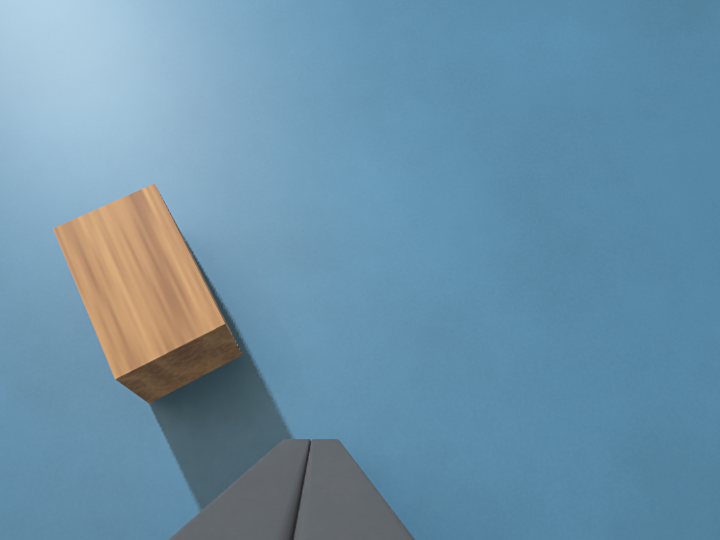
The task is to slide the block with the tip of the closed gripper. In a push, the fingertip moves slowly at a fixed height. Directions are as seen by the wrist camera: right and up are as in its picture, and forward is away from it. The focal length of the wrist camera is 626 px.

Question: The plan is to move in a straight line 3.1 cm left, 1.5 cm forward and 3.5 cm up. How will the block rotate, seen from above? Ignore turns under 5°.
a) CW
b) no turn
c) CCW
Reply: c
